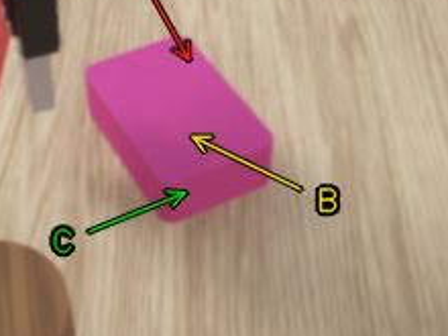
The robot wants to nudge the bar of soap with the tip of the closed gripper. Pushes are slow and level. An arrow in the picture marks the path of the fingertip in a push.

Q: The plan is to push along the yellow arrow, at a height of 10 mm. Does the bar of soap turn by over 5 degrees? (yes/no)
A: no
